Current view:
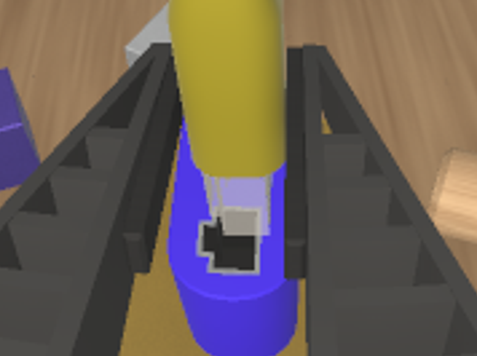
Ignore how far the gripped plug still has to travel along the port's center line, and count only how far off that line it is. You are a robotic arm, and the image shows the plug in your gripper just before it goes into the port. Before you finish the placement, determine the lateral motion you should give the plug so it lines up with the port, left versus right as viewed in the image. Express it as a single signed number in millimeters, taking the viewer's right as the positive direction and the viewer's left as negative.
-2.7 mm

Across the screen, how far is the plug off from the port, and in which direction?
2.7 mm to the right

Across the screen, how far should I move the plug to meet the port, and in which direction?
2.7 mm to the left

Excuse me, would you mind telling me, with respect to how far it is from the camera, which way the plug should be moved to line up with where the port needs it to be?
Farther from the camera

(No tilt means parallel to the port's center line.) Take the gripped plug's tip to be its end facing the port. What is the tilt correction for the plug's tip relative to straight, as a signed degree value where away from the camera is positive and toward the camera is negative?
+6°

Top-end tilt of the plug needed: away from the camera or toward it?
The top end needs tilting 6° toward the camera.

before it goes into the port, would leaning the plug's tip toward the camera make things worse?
yes
